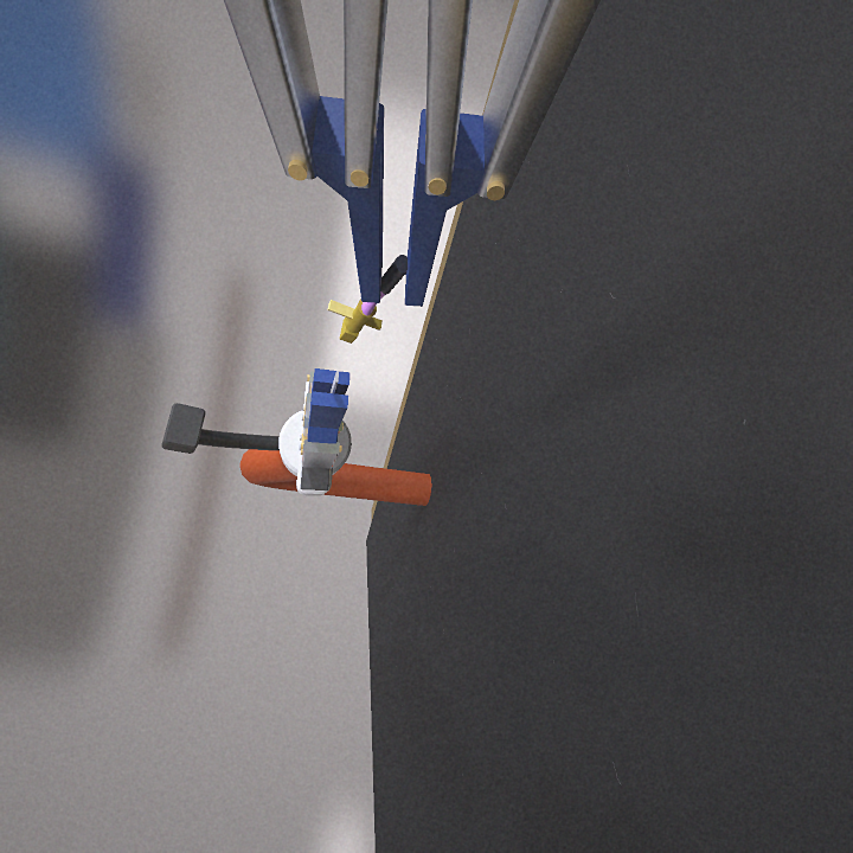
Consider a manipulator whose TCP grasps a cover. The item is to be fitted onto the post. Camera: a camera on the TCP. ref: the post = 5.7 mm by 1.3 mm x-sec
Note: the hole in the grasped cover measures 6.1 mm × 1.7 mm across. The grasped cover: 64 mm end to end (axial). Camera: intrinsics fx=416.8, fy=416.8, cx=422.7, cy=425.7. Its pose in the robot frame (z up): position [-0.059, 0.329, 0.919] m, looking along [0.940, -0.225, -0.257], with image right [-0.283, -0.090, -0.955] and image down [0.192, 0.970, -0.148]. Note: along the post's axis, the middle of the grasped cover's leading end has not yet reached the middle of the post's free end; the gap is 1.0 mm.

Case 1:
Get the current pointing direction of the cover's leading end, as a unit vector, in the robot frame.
[0.98, 0.04, 0.20]
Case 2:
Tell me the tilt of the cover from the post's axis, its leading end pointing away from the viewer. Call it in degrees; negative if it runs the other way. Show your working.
Leading end at (347, 331)
50 mm back along its center line: (387, 282)
If it were straight, that would be at (362, 278)
The difference has a component of 7.0 px away from the viewer
At about 2.29 px/mm, that's 7.0 / 2.29 = 3.1 mm
Its back end leans asin(3.1 / 50) = 4° that way, so its leading end points toward the viewer
=> -4
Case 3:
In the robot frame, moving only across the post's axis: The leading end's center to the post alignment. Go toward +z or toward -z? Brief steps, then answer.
Move to the right ≈ 1.2 mm, along [0.00, 0.13, -0.99]
Move away from the viewer ≈ -23.4 mm, along [0.00, -0.99, -0.13]
z: 1.2 × -0.99 + -23.4 × -0.13 = 1.9 mm
=> +z
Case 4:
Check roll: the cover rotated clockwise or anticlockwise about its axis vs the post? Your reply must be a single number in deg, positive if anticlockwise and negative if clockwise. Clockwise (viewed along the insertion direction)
-7
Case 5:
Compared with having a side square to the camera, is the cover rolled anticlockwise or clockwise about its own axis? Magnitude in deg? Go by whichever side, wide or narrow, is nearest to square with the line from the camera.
24 deg anticlockwise
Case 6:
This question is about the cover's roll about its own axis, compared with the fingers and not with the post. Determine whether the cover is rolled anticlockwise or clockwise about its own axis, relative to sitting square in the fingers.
Clockwise
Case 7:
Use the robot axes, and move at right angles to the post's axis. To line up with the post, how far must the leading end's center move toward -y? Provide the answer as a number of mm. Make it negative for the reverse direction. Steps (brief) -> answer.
Move to the right ≈ 1.2 mm, along [0.00, 0.13, -0.99]
Move away from the viewer ≈ -23.4 mm, along [0.00, -0.99, -0.13]
y: 1.2 × 0.13 + -23.4 × -0.99 = 23.3 mm
=> -23.3
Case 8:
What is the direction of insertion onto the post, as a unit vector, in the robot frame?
[1.00, 0.00, 0.00]
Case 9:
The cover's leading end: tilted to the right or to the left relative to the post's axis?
Left
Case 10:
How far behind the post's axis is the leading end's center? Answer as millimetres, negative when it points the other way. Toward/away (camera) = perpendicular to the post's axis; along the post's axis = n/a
23.4
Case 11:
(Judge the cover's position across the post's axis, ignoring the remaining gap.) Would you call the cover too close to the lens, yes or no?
No
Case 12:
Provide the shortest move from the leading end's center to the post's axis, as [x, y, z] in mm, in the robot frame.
[0.0, 23.4, 1.8]
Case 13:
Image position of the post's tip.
(337, 376)
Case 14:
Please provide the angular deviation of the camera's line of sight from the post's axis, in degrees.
19
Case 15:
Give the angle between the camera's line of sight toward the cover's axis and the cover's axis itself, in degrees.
30
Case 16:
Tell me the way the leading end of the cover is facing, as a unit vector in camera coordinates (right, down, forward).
[-0.47, 0.19, 0.86]
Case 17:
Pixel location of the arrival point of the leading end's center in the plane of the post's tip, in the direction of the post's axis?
(347, 332)
